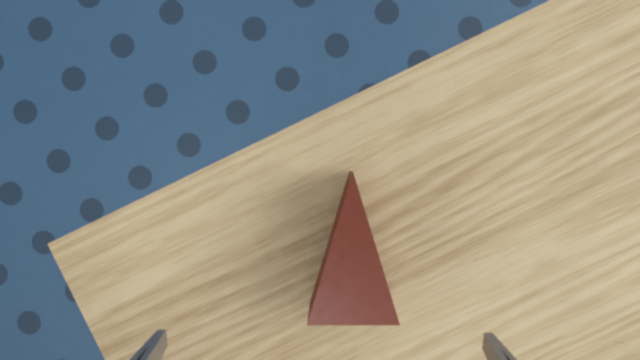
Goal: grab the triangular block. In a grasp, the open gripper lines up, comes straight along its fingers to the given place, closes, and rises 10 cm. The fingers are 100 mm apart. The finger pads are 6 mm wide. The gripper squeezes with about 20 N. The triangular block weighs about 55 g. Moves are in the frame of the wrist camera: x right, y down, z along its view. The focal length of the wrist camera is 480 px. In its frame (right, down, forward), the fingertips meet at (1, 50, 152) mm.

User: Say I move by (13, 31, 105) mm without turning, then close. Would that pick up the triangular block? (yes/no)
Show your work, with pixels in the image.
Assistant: Open fingertips: (253, 331) and (440, 333)
Their height above the table: 10 mm
Way in: clear.
Between the pads: nothing. They close 11 mm to the side of it.
Answer: no
